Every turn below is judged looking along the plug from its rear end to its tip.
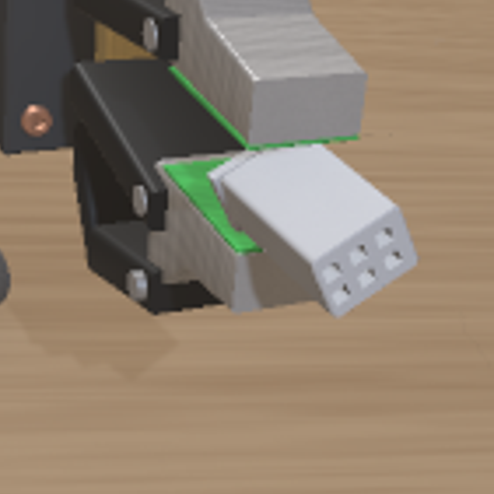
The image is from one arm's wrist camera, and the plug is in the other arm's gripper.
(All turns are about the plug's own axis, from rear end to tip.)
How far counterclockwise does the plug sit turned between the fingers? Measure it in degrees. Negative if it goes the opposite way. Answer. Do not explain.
-27
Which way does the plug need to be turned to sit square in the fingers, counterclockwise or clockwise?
counterclockwise
